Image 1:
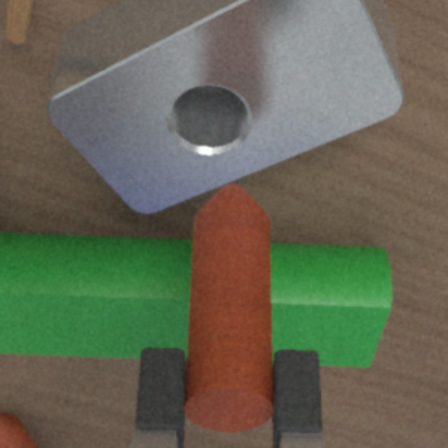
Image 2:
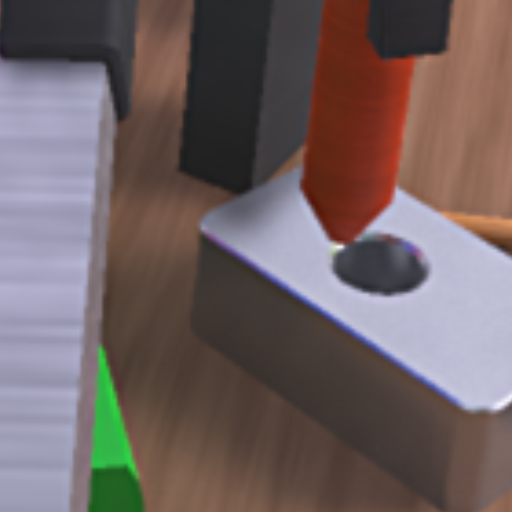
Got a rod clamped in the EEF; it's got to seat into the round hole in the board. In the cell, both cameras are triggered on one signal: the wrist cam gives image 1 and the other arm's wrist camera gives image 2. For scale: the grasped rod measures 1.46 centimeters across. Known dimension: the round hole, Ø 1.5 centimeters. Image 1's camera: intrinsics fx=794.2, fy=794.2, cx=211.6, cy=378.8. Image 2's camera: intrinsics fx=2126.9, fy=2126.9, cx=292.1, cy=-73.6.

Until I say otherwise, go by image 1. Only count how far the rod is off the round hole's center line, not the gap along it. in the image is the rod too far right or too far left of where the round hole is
too far right
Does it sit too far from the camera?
Yes.
